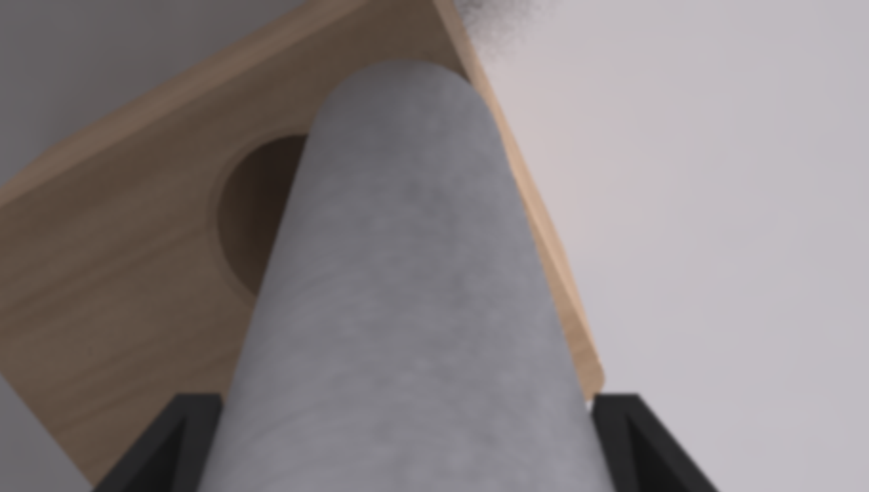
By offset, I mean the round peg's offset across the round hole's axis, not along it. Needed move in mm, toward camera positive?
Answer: -12.0 mm
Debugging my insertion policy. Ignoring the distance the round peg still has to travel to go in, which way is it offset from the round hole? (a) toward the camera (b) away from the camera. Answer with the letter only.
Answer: a
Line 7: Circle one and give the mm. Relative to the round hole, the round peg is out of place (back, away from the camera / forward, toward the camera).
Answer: Forward, toward the camera, 12.0 mm
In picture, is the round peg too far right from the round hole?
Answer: Yes
